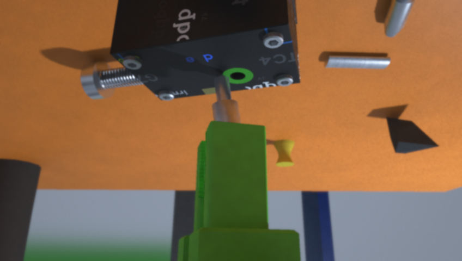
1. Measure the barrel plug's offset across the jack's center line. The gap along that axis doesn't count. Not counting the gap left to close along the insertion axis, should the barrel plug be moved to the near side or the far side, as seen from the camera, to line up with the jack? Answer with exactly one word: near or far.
far
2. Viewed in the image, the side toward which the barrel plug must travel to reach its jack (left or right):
Right
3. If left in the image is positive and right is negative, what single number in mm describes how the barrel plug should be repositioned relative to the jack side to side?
-6.2 mm
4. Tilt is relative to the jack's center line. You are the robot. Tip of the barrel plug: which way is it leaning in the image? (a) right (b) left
b
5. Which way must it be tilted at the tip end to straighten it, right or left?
right
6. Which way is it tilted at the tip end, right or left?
left
